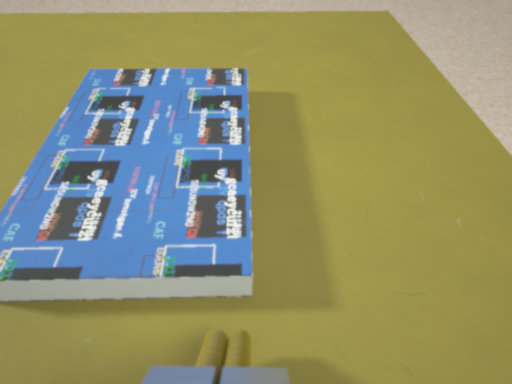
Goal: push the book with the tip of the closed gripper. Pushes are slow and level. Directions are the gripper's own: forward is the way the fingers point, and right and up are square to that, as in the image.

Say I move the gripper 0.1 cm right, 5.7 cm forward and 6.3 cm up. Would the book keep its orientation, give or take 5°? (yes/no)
no

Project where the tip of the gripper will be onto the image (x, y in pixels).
(238, 197)

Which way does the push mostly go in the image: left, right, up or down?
up

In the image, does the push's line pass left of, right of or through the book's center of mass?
Right of it

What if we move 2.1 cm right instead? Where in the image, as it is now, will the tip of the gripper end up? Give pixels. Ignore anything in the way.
(280, 351)
